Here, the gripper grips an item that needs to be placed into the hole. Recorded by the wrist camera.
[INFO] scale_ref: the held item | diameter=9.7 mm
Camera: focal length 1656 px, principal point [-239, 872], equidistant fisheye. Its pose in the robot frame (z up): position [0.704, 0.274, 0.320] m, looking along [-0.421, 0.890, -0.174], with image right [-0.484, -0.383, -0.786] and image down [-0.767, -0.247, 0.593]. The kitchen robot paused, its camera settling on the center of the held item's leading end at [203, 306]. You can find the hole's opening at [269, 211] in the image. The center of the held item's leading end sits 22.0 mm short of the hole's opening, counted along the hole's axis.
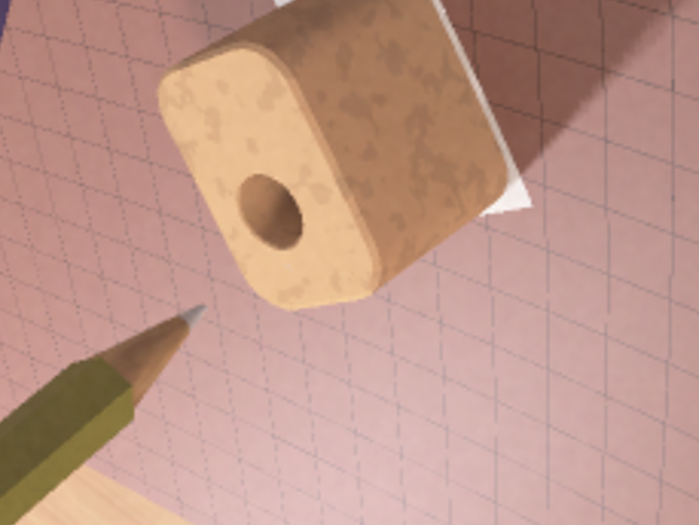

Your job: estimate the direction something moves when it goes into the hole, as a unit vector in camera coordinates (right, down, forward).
[0.76, -0.61, 0.24]

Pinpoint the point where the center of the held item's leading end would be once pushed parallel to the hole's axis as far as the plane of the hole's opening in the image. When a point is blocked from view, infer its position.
[310, 233]

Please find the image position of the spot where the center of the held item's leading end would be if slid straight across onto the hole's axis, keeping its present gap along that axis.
[161, 283]

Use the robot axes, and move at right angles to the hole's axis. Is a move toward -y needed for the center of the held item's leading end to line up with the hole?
No

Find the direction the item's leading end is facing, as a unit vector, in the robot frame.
[0.02, 0.19, -0.98]

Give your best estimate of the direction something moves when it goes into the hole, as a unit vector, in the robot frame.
[0.00, 0.07, -1.00]

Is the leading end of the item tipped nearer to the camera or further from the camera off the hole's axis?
Further

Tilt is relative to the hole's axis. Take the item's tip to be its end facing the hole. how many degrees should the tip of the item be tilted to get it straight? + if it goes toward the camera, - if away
+6°

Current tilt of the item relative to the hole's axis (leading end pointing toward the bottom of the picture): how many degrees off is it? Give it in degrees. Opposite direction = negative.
-3

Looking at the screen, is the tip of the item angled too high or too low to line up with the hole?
Too high

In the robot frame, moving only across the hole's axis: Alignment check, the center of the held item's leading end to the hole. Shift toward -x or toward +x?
+x

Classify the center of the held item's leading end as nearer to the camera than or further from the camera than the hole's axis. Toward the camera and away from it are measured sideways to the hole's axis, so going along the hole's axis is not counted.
Nearer

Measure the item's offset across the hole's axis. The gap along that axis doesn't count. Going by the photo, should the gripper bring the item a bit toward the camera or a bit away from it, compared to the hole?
A bit away from the camera, 4.3 mm.

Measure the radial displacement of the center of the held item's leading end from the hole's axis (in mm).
6.8
